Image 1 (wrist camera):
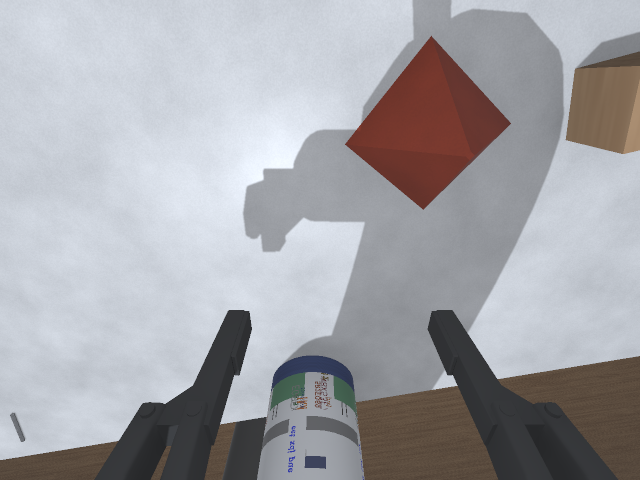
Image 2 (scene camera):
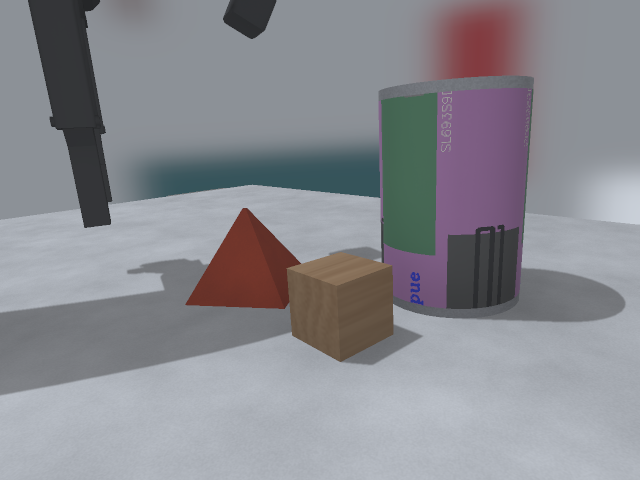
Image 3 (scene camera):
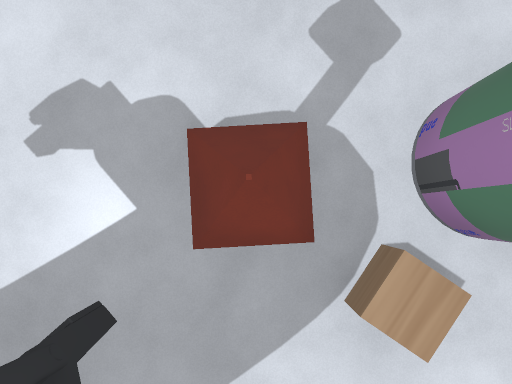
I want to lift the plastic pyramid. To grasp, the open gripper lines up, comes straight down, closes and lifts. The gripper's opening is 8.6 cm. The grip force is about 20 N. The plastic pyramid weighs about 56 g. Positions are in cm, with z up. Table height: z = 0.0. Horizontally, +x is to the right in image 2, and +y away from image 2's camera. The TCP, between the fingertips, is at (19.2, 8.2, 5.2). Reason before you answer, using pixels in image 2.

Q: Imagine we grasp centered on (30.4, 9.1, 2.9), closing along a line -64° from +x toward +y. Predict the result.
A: Open fingertips: (265, 222) and (315, 248)
Their height above the table: 2.9 cm
Way in: clear.
Between the pads: nothing. They close 0.4 cm short of it.
Answer: The fingers miss it, and close on air.
